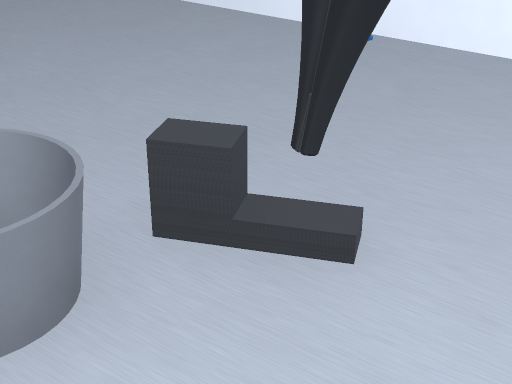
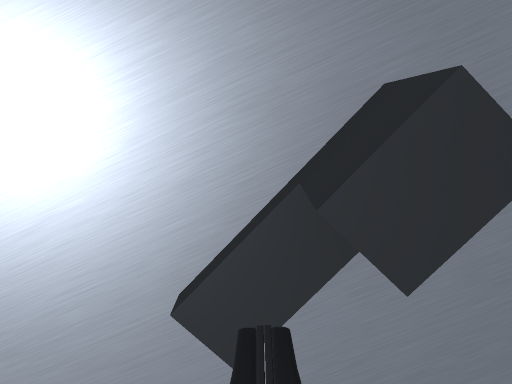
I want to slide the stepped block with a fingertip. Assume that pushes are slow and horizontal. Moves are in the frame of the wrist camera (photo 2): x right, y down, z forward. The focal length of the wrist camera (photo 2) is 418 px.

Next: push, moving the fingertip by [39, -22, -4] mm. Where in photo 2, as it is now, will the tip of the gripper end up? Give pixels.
[420, 258]

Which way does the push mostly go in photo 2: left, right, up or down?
right

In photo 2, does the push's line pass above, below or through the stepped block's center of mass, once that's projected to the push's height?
Below it

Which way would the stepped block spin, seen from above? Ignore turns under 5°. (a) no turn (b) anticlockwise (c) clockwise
b
